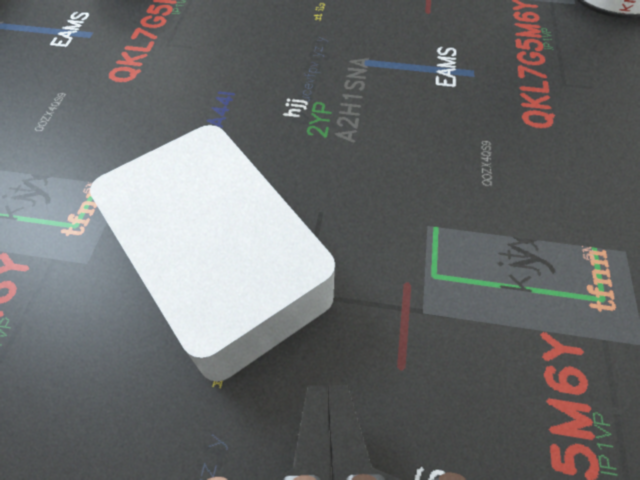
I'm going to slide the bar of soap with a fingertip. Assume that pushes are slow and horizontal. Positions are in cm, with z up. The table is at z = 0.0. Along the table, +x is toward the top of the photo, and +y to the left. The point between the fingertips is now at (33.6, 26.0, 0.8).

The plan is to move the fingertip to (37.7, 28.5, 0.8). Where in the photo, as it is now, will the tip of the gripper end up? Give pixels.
(250, 290)

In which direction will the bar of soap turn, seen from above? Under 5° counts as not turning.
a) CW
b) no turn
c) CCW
b
